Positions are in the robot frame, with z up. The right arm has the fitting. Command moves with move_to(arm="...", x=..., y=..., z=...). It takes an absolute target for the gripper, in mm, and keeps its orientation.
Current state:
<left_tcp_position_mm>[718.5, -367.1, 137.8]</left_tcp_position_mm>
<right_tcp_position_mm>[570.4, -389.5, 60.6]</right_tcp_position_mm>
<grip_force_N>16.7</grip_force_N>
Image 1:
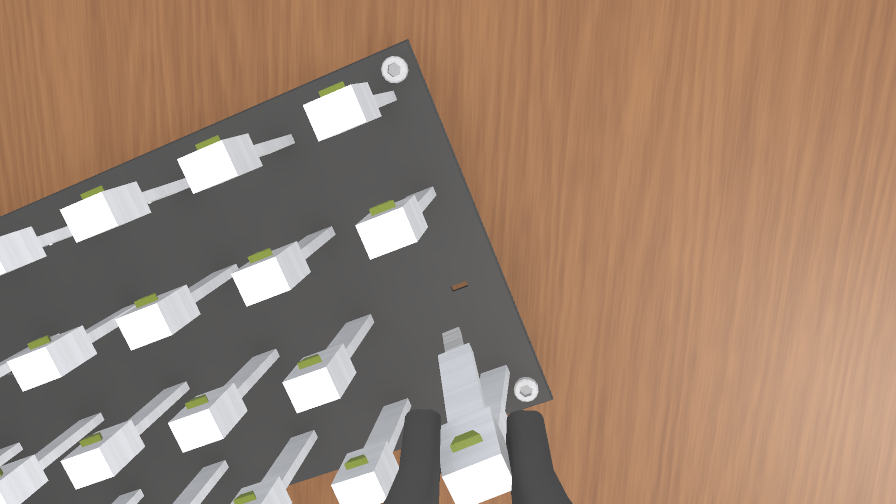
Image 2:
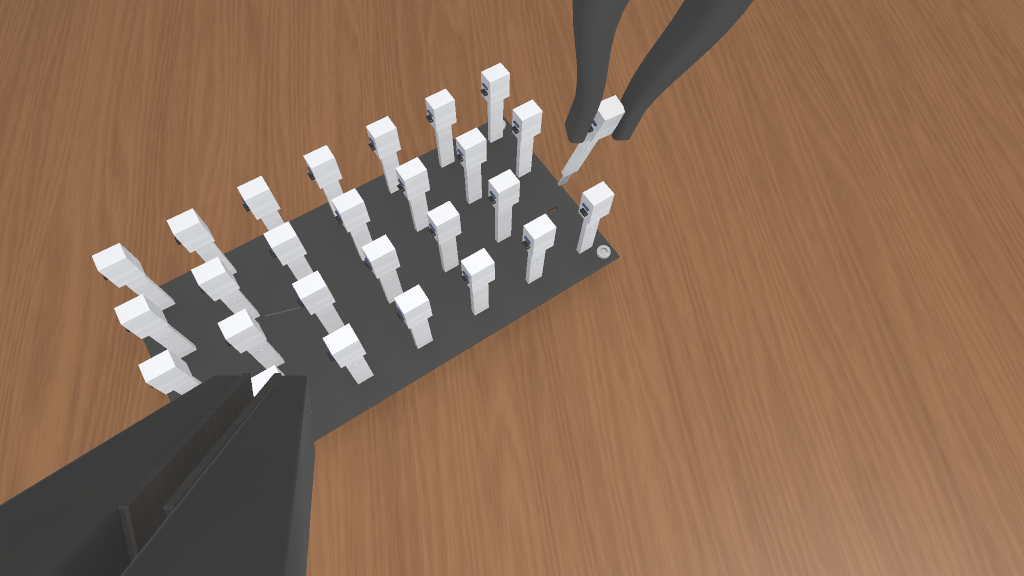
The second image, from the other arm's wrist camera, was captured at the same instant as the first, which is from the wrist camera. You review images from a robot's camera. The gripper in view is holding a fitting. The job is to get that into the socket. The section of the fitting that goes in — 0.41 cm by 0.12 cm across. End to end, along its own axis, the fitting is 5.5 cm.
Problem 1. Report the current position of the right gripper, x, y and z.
[570.4, -389.5, 60.6]

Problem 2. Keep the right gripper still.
move_to(arm="right", x=570.4, y=-389.5, z=60.6)

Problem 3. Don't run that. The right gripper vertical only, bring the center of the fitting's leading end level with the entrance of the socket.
move_to(arm="right", x=570.4, y=-389.5, z=35.0)
